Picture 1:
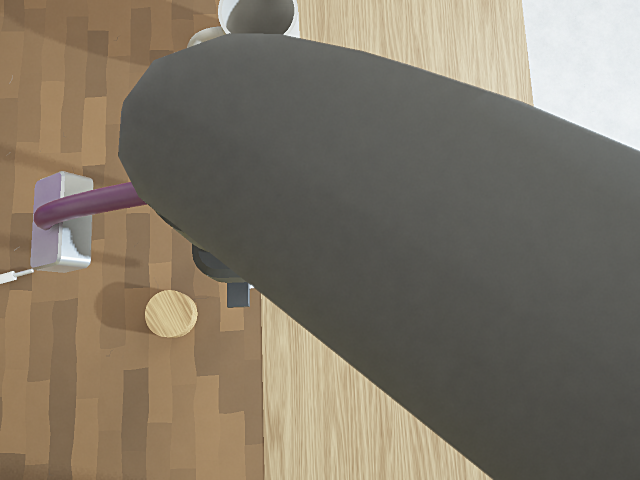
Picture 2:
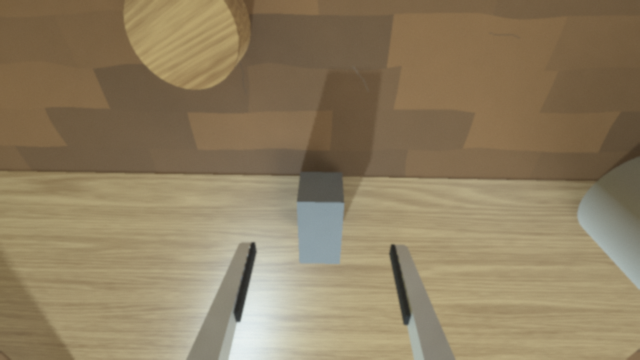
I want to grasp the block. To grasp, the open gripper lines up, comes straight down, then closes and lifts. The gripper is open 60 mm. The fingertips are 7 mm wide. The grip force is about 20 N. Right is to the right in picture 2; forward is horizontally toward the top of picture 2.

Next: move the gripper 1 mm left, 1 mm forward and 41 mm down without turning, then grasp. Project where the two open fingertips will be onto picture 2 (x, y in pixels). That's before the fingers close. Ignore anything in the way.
(267, 189) and (375, 190)

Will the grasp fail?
No

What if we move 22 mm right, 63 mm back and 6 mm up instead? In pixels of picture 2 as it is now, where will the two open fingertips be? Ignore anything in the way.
(308, 333) and (417, 335)

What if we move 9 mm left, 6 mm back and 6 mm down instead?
(241, 245) and (367, 247)
